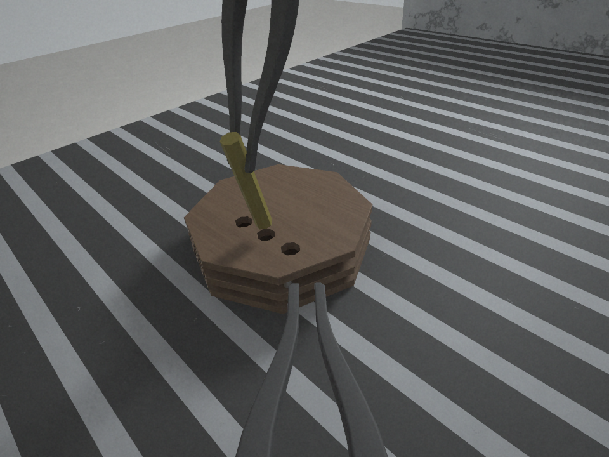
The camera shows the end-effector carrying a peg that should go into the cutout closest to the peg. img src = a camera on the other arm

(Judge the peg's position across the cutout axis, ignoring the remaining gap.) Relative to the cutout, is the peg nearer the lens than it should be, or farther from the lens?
Farther
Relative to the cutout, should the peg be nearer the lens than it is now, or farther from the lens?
Nearer
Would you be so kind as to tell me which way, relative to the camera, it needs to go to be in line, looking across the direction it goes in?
Toward the camera
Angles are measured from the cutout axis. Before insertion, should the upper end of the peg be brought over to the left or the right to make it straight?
right
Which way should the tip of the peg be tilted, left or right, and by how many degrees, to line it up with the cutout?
Left, 9.4 degrees
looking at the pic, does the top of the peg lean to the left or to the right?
left
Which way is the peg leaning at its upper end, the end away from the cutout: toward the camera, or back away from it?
Toward the camera
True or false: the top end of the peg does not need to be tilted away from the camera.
False
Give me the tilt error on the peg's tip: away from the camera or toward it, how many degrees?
Away from the camera, 10.9°
